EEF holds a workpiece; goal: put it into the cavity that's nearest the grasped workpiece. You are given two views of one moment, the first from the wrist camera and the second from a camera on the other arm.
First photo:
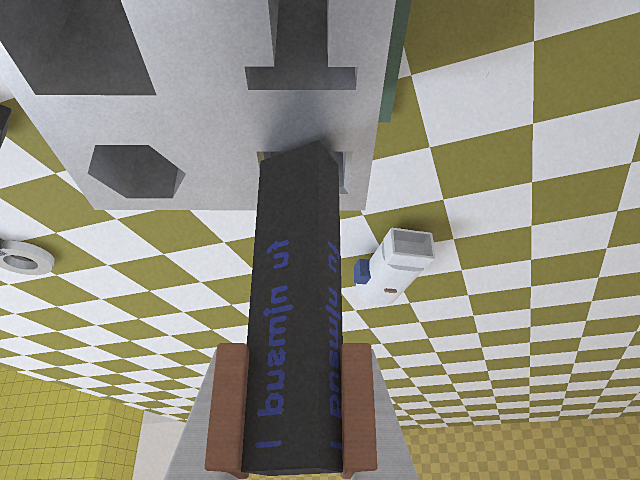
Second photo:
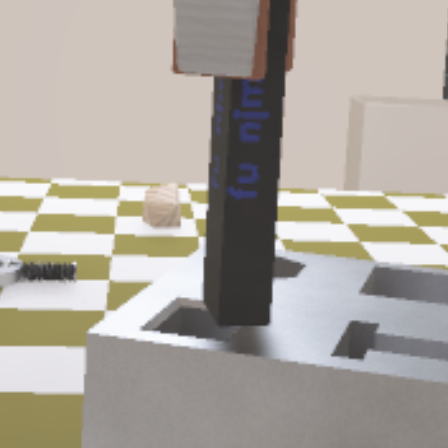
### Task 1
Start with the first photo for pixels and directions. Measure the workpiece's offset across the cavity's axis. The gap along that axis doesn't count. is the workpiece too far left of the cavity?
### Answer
yes
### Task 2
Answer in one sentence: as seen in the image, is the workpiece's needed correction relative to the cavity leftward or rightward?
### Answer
Its needed correction is rightward.
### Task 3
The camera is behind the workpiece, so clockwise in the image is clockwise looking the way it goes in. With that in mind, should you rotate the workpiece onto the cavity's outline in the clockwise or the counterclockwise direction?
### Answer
Rotate it in the clockwise direction.
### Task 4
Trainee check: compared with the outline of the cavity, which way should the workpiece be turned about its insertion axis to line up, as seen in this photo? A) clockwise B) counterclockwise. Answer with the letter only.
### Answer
A
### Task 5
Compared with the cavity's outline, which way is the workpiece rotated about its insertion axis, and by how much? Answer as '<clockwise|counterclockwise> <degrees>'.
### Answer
counterclockwise 28
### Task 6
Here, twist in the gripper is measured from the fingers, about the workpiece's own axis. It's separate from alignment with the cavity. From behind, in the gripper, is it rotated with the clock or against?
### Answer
against
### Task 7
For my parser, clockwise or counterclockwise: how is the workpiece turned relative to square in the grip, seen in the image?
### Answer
counterclockwise
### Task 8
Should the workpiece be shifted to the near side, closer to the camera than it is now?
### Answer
No
